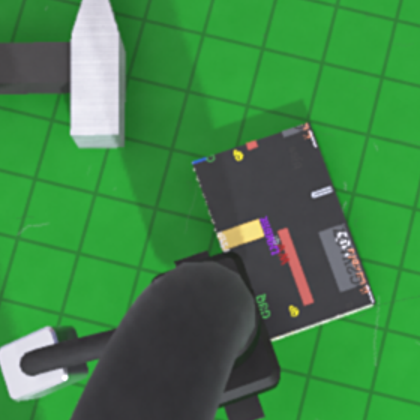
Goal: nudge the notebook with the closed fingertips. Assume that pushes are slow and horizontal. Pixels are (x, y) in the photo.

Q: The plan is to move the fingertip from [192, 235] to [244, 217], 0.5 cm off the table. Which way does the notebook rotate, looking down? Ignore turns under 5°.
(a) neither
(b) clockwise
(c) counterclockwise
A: b
